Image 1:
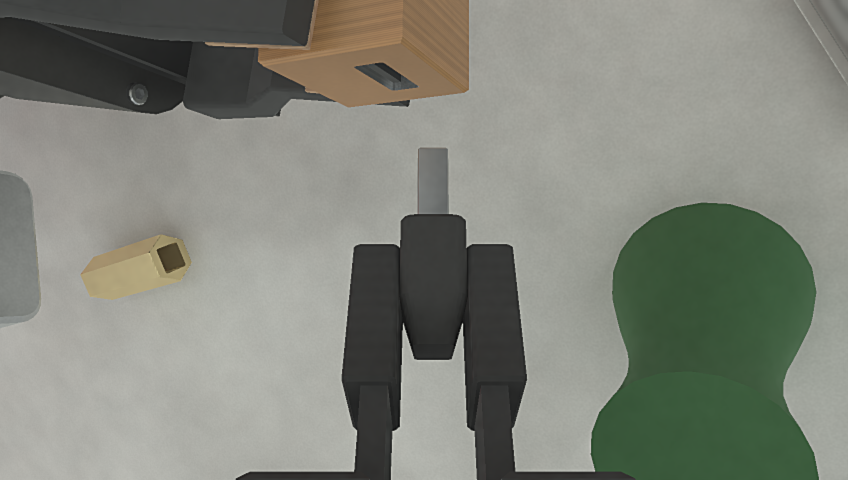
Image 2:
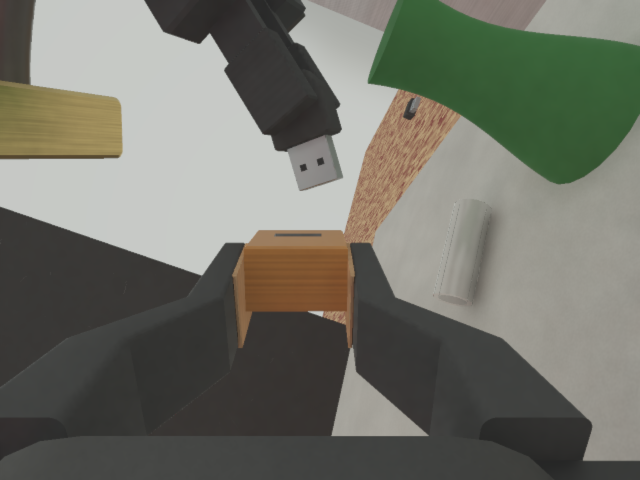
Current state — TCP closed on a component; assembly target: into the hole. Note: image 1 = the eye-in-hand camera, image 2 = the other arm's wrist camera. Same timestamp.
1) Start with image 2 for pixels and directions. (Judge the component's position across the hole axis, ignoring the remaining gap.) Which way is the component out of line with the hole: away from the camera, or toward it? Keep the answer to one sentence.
It is out of line away from the camera.

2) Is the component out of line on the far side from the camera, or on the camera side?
On the far side from the camera, 4.6 mm.

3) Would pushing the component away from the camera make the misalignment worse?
Yes

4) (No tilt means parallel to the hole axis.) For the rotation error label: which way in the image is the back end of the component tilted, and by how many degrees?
Left, 16°

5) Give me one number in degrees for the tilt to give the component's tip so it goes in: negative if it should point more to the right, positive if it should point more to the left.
+16°

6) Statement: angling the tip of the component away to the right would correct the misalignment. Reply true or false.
false

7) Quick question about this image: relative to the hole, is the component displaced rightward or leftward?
It's displaced rightward.

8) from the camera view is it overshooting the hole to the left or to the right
to the right

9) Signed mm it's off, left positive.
-6.4 mm

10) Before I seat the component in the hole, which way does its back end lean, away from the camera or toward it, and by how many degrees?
Away from the camera, by 8 degrees.

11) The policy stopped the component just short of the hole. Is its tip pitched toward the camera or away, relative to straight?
Its tip is pitched toward the camera.

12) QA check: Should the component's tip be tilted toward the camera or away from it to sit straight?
The tip should be tilted 8° away from the camera.
